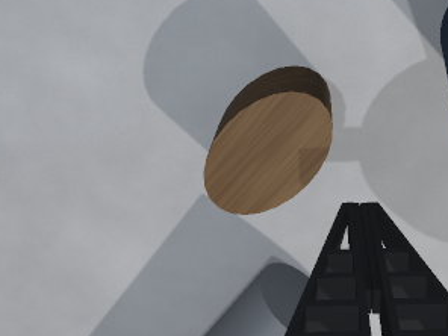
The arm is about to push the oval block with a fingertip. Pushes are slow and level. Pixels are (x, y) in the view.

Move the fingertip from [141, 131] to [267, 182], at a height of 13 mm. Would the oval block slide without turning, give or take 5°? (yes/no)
no
